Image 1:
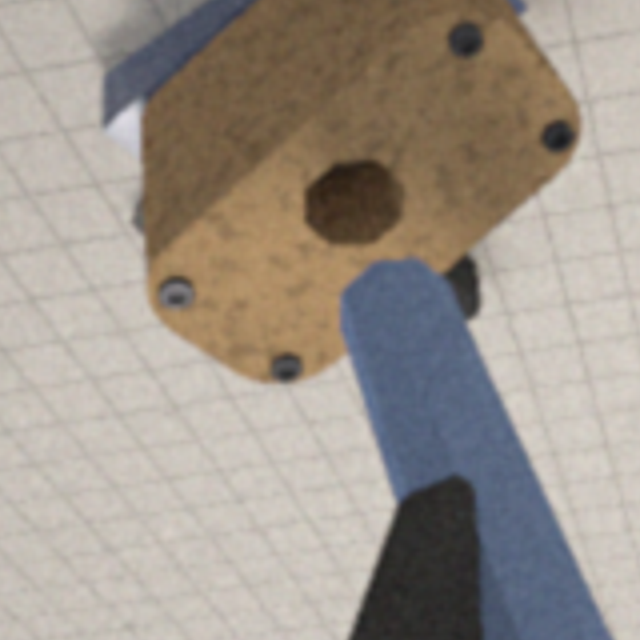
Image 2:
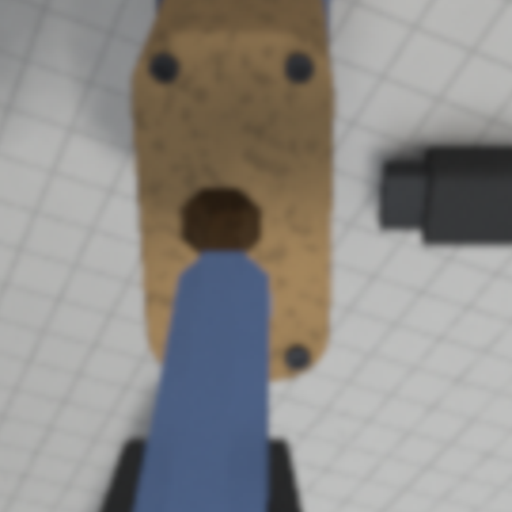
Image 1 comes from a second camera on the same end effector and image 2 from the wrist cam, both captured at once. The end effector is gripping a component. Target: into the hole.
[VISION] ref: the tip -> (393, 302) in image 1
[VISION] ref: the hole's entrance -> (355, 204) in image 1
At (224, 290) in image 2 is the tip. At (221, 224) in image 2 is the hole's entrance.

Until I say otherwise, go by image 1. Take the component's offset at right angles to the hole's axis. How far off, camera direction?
1.5 mm too far from the camera.
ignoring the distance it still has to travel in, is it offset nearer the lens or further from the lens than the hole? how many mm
further from the lens, 1.5 mm
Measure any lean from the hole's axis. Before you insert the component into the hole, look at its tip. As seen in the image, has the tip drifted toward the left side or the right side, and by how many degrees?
The left side, 2 degrees
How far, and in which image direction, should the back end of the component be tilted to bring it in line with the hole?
2° to the left
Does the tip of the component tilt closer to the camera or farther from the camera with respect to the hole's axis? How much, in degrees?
Farther, 1 degree
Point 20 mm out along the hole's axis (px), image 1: (381, 288)
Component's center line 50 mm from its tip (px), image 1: (515, 616)
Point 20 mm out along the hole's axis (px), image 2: (213, 286)
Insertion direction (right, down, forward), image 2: [-0.02, -0.43, 0.90]
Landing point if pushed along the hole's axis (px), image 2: (231, 224)
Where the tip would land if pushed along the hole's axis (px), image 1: (363, 211)
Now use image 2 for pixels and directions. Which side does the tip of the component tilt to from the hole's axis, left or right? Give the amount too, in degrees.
0 degrees
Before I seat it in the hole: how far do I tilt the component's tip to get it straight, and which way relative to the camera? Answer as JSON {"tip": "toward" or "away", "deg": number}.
{"tip": "toward", "deg": 2}
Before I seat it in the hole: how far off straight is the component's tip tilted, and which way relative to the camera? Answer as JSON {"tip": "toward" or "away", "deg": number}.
{"tip": "away", "deg": 2}
